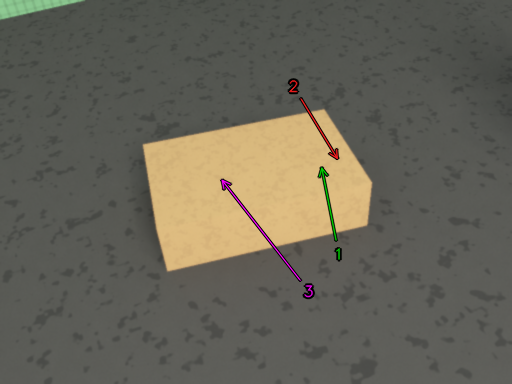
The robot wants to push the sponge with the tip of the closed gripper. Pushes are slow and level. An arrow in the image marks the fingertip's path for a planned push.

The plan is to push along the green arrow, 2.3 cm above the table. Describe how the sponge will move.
It slides, and turns counterclockwise by about 20° (seen from above).
